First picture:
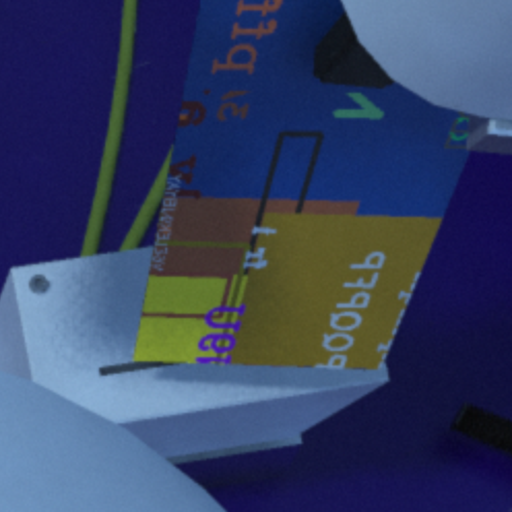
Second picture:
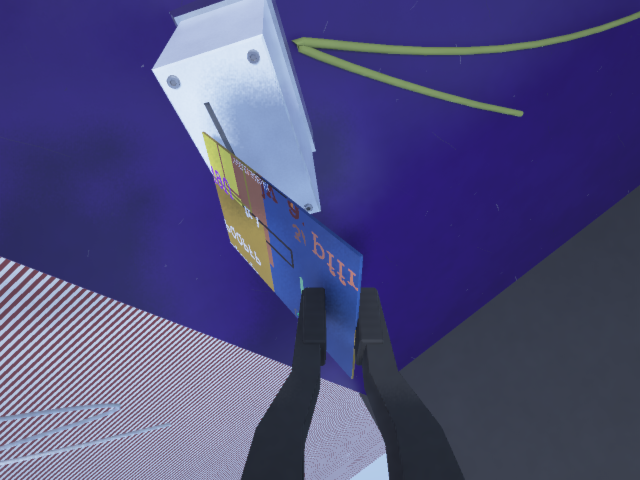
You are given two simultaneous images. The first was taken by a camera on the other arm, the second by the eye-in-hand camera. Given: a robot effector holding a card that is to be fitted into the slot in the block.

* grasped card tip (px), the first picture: x=255, y=364
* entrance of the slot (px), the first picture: x=212, y=354
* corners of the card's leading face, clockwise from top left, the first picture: x=138, y=358, x=372, y=367, x=373, y=370, x=139, y=361
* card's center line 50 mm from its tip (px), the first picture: x=315, y=163
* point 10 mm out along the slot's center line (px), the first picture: x=226, y=340
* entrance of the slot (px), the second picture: x=235, y=161
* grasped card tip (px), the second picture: x=218, y=193
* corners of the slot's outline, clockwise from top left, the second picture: x=203, y=103, x=209, y=102, x=260, y=206, x=256, y=207
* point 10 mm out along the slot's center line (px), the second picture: x=234, y=175
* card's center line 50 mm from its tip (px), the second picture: x=283, y=257
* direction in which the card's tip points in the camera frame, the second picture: [-0.60, -0.52, 0.61]
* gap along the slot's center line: 16 mm
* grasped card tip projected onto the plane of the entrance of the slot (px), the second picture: x=222, y=171
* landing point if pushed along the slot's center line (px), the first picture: x=231, y=384
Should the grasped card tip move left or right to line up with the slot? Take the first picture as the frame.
left
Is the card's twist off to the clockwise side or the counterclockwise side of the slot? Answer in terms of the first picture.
clockwise
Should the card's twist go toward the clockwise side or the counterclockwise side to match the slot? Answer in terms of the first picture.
counterclockwise
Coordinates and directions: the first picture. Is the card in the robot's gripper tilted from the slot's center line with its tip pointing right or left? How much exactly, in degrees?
right, 3°
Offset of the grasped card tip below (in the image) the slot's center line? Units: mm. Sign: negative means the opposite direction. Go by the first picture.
7
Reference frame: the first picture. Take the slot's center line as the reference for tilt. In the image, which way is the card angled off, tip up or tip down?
Tip down
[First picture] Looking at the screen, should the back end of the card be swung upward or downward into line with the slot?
downward
